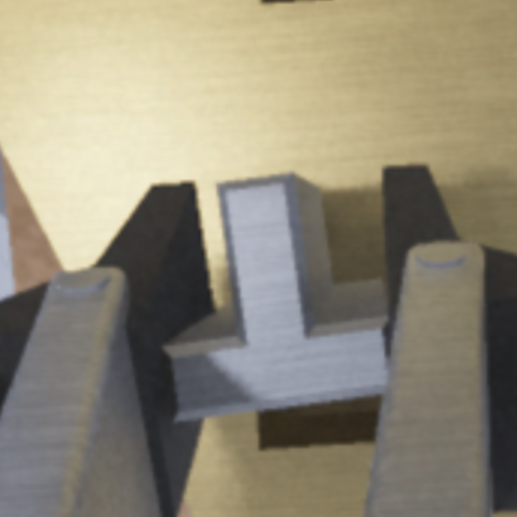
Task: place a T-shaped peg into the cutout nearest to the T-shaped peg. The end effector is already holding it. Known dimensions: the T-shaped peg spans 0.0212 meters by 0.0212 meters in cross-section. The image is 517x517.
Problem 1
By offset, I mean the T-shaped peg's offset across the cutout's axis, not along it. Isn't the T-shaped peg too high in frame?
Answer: Yes
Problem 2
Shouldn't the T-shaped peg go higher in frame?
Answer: No
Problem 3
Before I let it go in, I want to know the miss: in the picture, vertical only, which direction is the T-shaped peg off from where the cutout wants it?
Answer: Up
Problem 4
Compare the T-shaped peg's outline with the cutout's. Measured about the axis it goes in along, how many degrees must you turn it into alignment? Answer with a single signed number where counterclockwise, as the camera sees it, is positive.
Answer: -4 degrees
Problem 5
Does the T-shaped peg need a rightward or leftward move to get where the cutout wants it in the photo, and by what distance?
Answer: Rightward, 2.2 mm
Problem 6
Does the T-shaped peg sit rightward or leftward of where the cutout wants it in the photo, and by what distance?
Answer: Leftward, 2.2 mm
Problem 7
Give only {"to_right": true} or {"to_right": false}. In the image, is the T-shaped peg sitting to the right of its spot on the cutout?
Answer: {"to_right": false}
